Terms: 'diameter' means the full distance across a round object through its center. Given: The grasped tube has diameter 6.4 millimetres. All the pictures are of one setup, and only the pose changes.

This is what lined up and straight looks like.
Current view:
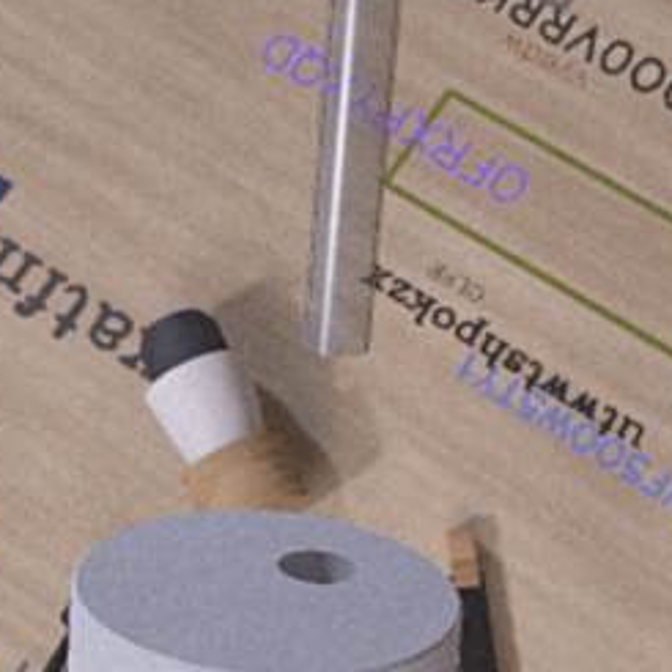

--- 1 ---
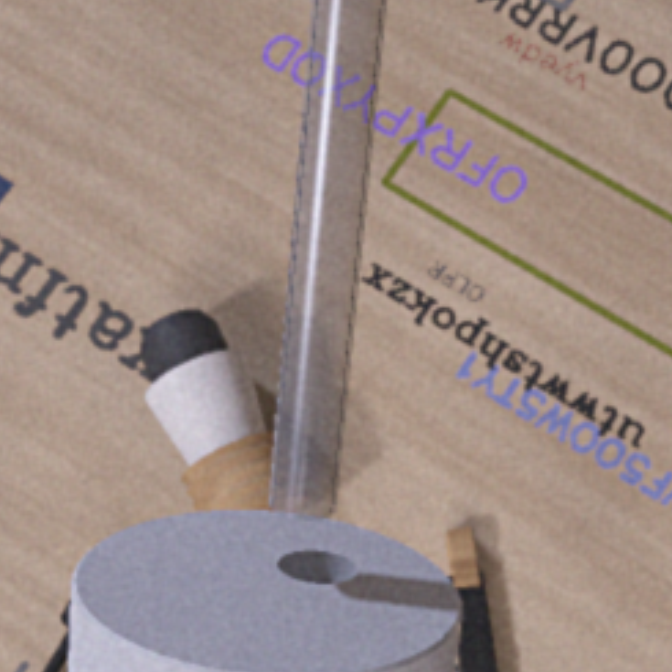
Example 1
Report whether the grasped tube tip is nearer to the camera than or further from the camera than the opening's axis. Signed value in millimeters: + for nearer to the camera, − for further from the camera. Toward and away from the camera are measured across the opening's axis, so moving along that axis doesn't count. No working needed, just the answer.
3.2

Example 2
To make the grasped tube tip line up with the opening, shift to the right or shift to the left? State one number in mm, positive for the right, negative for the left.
1.9

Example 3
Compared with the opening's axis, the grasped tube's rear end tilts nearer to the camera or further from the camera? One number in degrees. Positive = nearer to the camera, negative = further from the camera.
0

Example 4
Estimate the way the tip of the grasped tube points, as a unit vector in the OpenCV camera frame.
[-0.07, 0.94, 0.33]

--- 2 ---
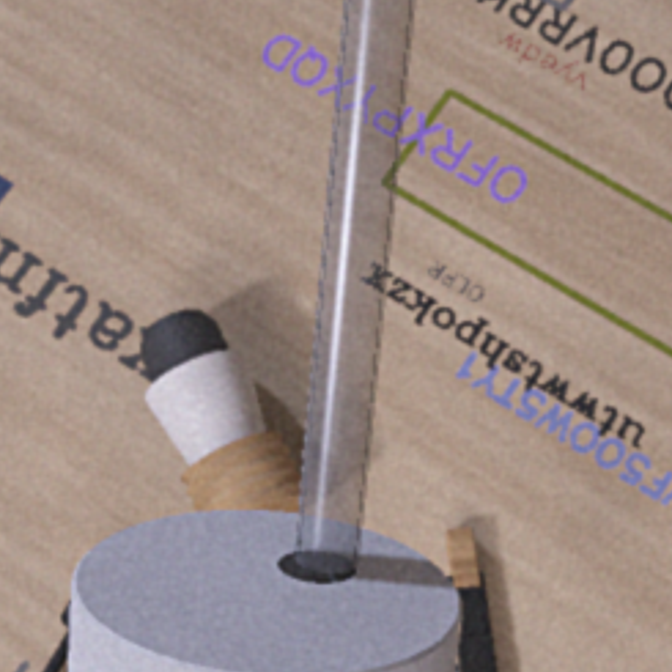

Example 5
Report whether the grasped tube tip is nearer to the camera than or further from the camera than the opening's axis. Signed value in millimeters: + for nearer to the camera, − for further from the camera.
-1.1

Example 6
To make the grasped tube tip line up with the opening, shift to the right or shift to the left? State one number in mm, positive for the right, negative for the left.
-0.9

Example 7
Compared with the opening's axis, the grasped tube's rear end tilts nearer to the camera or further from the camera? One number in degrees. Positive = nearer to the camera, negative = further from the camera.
-2

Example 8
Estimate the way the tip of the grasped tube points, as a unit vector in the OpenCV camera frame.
[-0.07, 0.96, 0.29]

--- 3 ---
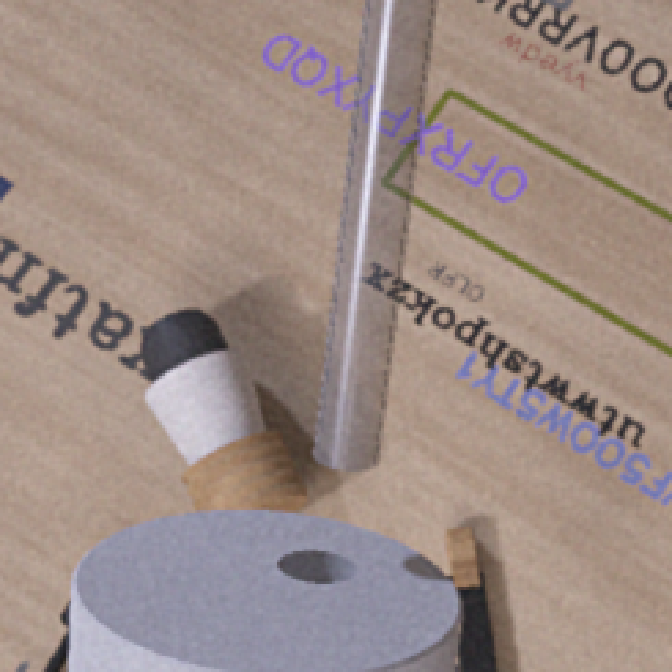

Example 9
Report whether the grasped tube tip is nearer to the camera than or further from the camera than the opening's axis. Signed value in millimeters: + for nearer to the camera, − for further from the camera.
-3.1

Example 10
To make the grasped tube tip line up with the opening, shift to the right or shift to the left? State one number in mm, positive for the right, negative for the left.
-2.0

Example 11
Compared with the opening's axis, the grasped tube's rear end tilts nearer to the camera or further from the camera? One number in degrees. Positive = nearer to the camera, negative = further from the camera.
1

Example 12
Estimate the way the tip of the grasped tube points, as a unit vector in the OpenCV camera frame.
[-0.09, 0.94, 0.34]
